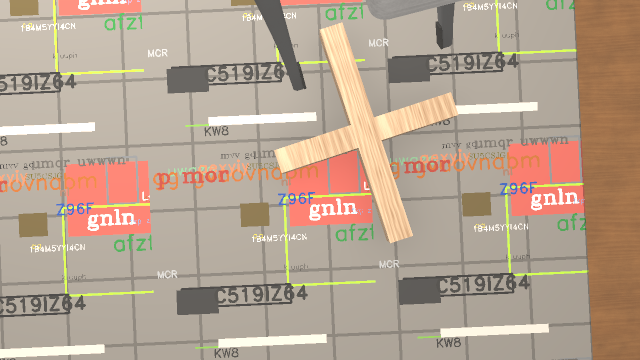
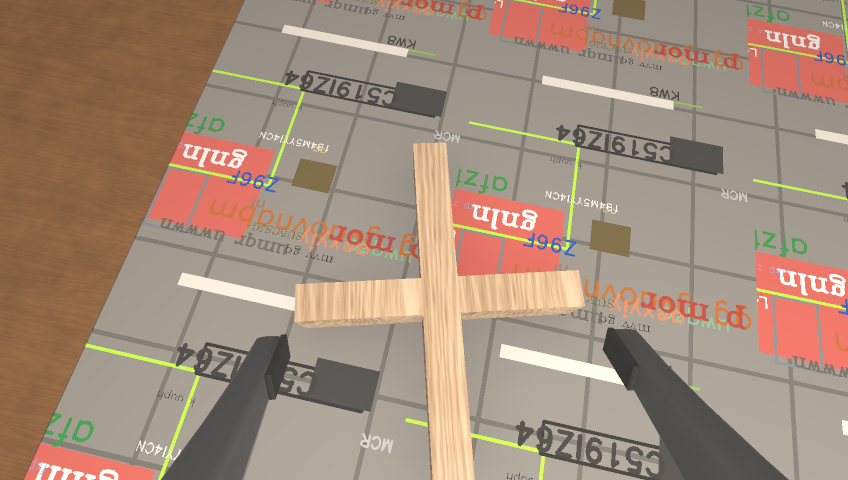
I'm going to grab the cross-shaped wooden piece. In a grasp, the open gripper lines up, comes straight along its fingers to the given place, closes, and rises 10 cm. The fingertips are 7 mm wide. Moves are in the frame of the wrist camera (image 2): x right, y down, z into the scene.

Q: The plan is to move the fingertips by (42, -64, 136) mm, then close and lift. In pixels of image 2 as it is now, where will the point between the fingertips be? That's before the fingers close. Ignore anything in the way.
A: (508, 174)

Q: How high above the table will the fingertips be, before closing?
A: 9 mm

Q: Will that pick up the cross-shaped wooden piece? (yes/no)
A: no

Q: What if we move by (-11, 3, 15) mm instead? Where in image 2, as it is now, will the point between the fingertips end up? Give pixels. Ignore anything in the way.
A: (409, 340)

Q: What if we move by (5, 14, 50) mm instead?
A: (455, 348)

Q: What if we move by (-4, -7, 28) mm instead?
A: (432, 298)

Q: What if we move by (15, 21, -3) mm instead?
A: (509, 428)
